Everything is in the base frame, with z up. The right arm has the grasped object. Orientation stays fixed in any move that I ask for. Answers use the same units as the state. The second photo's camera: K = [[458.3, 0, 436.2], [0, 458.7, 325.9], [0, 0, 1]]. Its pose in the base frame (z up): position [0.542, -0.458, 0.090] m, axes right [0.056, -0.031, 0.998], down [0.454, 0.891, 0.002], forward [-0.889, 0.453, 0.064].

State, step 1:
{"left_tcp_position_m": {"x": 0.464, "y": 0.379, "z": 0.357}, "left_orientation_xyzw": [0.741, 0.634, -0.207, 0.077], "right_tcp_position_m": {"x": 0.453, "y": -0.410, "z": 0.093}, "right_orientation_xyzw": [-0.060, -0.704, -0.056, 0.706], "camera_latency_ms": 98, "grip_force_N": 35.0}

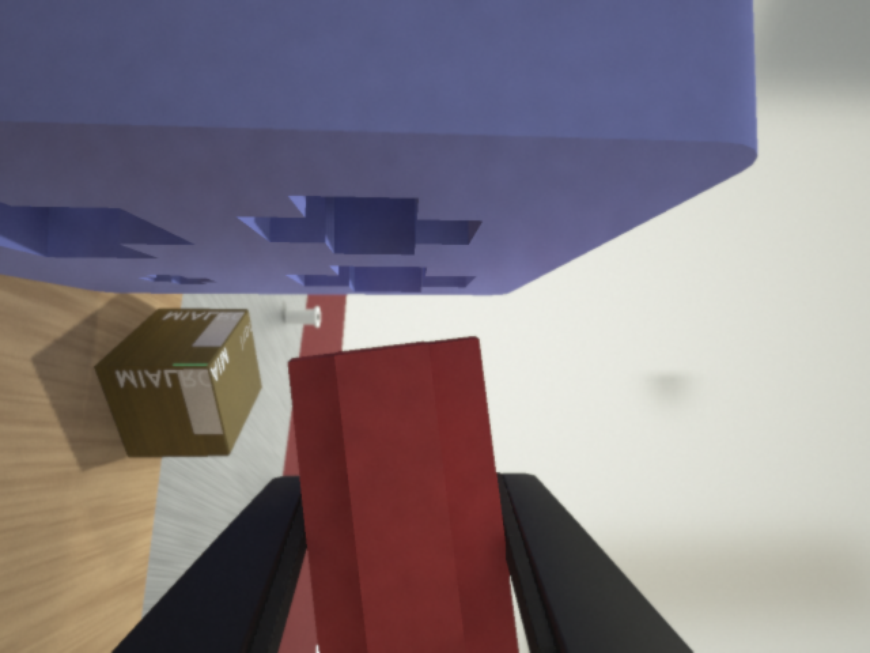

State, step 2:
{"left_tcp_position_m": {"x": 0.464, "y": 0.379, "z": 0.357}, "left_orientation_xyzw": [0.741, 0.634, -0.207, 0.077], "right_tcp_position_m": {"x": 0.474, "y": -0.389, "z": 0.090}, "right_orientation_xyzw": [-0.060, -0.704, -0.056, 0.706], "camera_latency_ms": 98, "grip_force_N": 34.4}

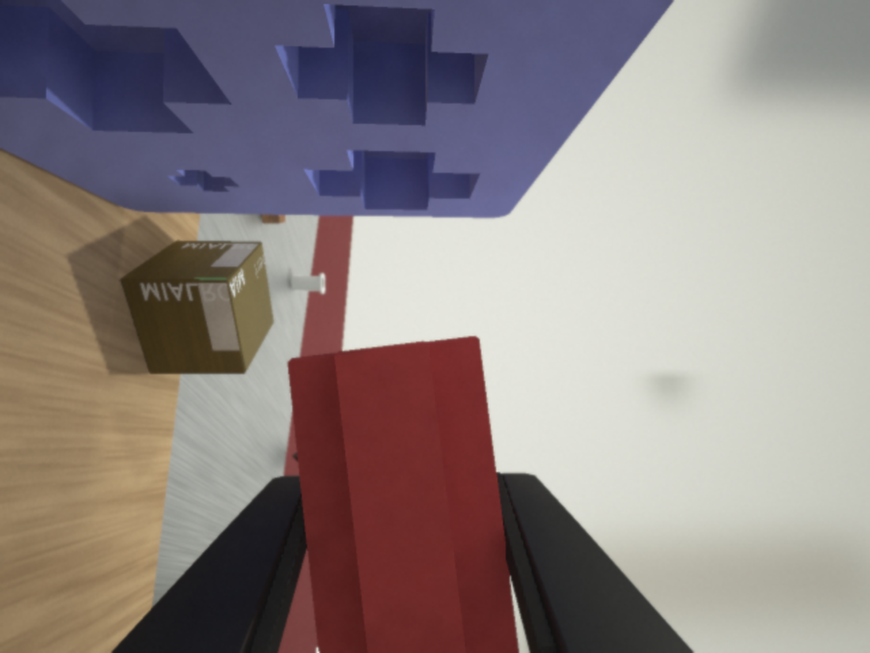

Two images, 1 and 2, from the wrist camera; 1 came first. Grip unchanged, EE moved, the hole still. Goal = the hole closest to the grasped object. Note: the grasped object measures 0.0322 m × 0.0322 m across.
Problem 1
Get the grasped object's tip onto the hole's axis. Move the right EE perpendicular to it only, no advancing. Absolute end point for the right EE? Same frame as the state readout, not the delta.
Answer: {"x": 0.479, "y": -0.392, "z": 0.090}
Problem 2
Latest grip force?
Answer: 34.4 N
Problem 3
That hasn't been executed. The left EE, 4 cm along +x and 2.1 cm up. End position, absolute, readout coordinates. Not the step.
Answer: {"x": 0.504, "y": 0.379, "z": 0.378}
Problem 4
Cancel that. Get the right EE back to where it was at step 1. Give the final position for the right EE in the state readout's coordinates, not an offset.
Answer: {"x": 0.453, "y": -0.410, "z": 0.093}
